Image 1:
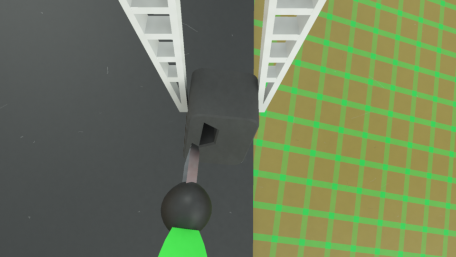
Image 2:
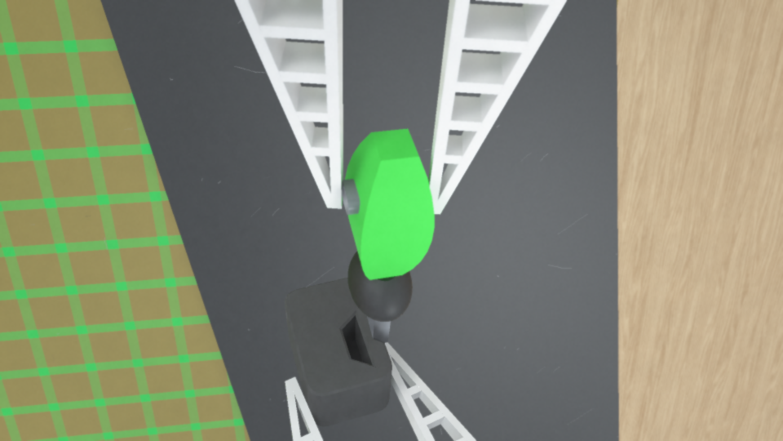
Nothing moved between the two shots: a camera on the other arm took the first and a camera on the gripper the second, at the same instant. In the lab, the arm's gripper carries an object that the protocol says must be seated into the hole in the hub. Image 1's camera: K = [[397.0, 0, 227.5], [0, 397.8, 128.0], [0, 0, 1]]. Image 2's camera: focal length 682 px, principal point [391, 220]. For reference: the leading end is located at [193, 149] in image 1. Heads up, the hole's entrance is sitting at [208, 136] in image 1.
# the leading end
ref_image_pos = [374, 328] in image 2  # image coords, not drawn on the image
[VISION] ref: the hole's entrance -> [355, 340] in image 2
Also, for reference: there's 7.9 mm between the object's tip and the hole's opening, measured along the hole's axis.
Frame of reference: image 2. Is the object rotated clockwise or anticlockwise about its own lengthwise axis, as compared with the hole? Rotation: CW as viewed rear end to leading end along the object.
Clockwise
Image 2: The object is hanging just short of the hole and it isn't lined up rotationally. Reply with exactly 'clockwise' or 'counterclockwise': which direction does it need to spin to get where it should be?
counterclockwise
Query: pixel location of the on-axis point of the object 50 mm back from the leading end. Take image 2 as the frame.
[385, 225]
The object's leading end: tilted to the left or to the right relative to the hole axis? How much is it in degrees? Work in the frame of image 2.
Left, 1.9°
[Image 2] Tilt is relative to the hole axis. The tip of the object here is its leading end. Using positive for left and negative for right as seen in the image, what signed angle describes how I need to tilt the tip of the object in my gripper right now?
-1.9°
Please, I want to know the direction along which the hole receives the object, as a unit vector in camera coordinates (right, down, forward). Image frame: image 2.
[-0.05, 0.65, 0.76]
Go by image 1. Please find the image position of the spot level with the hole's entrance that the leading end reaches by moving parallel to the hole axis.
[194, 133]
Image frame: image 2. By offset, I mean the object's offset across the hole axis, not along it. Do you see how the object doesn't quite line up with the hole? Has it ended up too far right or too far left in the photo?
It's ended up too far right.
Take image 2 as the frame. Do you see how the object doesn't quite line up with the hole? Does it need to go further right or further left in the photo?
It needs to go further left.
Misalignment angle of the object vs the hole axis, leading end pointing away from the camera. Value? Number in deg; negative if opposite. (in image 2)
-1.8
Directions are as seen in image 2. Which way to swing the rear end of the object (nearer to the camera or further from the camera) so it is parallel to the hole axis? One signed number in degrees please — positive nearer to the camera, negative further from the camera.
+1.8
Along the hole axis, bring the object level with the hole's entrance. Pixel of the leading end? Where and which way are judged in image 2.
[374, 340]
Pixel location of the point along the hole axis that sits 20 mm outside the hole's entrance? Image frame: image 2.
[355, 307]
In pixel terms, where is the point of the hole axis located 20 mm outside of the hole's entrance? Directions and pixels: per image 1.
[206, 180]
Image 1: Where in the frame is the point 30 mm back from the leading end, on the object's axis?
[184, 222]
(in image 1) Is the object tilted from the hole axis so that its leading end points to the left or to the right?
Right
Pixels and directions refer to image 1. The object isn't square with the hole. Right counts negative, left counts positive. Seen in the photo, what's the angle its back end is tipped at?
2.4°
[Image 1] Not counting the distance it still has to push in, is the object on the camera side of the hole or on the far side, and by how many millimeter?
On the camera side, 2.4 mm.
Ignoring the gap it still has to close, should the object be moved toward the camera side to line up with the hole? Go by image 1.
No
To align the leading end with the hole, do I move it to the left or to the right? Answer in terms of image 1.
Right
